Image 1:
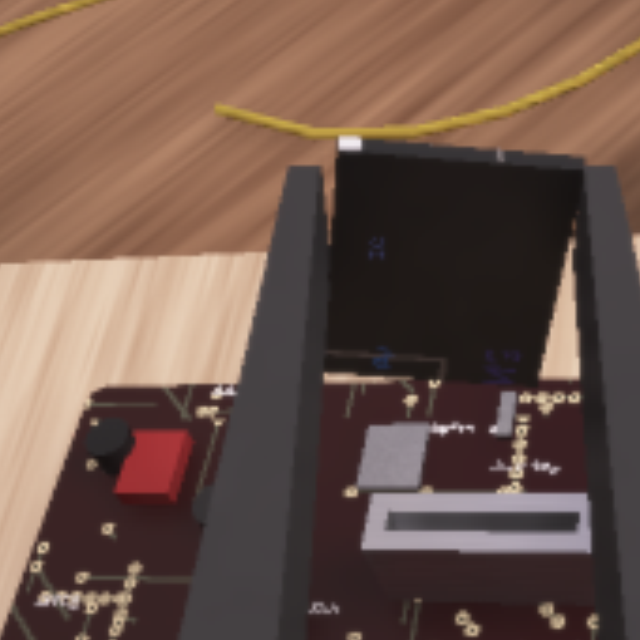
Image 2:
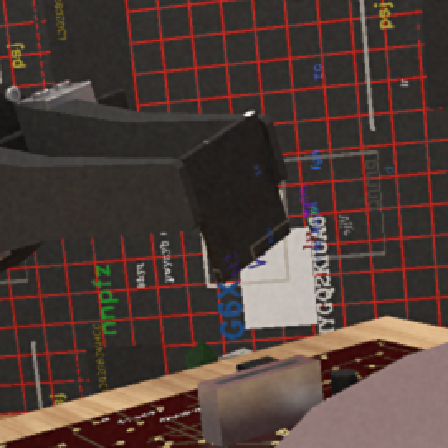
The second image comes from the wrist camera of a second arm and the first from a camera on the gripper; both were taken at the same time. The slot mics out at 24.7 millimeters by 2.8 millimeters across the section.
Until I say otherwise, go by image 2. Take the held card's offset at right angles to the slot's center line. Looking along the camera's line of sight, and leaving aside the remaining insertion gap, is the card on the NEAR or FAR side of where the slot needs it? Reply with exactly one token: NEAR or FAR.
NEAR

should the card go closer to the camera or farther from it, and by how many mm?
farther from the camera, 2.0 mm

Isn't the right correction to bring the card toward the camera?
No

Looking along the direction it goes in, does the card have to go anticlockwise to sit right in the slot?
No

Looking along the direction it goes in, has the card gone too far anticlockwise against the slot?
Yes

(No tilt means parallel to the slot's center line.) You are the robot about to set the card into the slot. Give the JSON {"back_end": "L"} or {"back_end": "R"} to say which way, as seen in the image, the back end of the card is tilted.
{"back_end": "L"}

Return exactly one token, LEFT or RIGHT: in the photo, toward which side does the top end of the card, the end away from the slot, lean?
LEFT

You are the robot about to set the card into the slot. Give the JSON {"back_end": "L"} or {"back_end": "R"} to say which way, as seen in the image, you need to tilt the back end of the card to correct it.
{"back_end": "R"}

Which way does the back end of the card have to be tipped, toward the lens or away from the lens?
Away from the lens

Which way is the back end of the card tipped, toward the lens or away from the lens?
Toward the lens

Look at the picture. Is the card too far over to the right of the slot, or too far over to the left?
right
